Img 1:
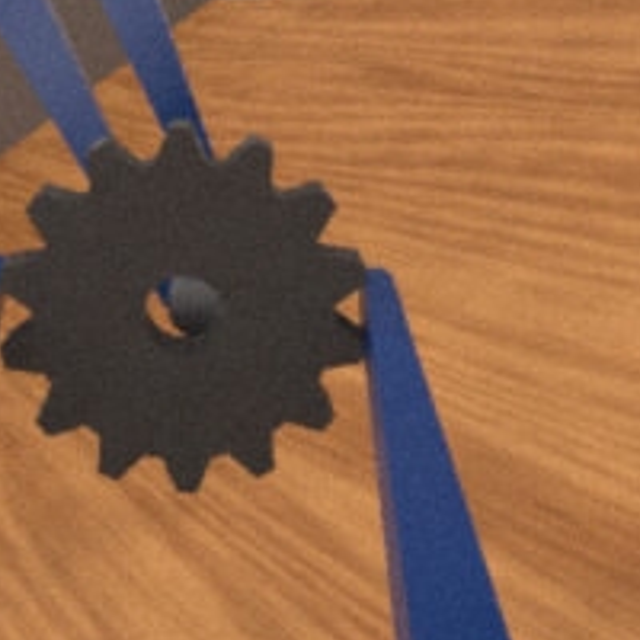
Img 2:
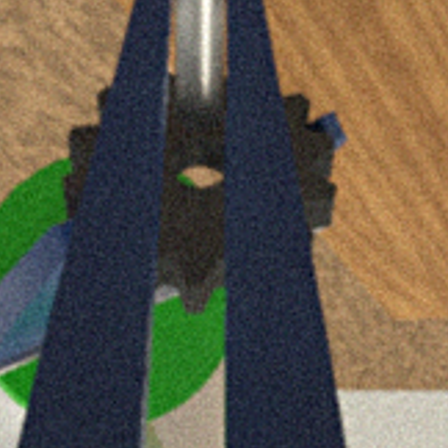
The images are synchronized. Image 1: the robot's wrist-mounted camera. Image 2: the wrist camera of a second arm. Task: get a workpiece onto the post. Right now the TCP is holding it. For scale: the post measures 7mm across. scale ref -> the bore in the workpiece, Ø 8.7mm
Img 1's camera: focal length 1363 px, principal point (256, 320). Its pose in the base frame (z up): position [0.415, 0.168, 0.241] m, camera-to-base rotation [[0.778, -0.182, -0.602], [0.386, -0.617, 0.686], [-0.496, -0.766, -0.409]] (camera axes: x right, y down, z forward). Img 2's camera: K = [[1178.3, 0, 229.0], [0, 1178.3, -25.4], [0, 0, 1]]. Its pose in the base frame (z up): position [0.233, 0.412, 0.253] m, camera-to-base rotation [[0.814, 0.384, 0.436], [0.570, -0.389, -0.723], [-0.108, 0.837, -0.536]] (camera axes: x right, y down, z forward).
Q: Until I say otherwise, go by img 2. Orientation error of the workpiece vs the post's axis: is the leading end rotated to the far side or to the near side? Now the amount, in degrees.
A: Near side, 1°

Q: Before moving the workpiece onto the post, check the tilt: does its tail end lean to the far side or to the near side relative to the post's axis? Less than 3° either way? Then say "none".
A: none

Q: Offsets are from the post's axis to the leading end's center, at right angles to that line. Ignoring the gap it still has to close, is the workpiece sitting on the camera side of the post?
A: Yes

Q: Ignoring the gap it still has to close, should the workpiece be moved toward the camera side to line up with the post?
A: No
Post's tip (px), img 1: (196, 309)
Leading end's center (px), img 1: (184, 299)
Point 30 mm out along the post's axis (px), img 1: (190, 377)
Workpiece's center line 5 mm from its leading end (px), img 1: (184, 310)
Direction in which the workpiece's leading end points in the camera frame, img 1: [-0.03, -0.24, 0.97]
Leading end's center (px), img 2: (200, 161)
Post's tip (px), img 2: (199, 112)
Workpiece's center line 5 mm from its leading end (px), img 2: (200, 180)
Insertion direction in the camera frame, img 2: [0.02, -0.70, -0.71]
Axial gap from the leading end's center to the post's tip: 7.7 mm
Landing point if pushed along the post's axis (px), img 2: (200, 129)
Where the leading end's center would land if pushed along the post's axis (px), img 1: (186, 285)

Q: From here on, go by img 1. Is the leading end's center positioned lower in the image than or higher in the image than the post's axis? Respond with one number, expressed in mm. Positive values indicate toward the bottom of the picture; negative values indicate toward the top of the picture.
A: -2.9

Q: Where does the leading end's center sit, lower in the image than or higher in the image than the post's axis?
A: Higher
